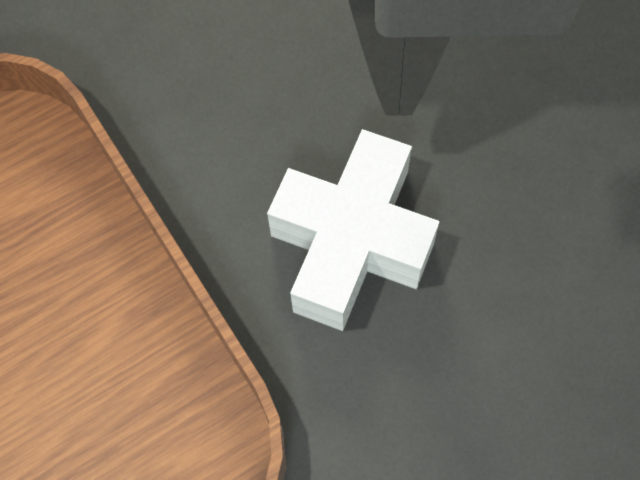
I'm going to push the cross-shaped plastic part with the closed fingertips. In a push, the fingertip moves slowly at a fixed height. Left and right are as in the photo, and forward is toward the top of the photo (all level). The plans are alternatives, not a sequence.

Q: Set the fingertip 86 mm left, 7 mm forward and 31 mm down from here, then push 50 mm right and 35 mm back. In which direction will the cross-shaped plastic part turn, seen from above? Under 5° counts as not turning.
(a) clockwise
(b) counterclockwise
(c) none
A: c

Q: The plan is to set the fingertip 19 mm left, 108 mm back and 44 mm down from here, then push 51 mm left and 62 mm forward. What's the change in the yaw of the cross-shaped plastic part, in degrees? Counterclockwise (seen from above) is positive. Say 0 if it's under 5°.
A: -52

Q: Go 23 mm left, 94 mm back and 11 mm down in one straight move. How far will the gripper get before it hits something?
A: All the way

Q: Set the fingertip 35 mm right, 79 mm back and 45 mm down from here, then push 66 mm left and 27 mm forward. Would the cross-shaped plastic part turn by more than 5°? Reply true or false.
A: true

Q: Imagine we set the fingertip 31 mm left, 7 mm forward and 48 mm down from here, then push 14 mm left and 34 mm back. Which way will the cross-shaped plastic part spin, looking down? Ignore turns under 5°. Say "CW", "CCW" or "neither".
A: CCW

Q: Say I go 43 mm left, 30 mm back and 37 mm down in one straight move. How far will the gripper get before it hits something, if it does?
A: About 47 mm
